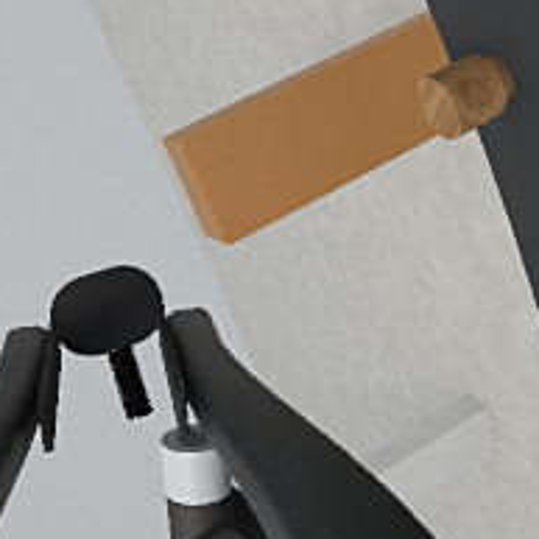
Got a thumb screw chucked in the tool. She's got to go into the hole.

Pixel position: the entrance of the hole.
x=194, y=437
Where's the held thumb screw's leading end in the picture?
x=139, y=415
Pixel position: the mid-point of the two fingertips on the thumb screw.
x=108, y=333
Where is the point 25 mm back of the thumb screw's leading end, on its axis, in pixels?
x=96, y=275
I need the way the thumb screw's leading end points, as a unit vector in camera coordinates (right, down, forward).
[0.30, 0.96, -0.01]
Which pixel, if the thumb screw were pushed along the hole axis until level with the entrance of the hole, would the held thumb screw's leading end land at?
x=141, y=433
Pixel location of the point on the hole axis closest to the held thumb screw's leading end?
x=193, y=419
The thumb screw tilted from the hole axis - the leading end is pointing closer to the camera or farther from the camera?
Closer
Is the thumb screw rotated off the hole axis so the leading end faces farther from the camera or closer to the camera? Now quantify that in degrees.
Closer, 10°
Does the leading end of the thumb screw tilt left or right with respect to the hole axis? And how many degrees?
Right, 11°
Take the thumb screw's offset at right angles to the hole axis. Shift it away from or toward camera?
Toward
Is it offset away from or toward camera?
Away
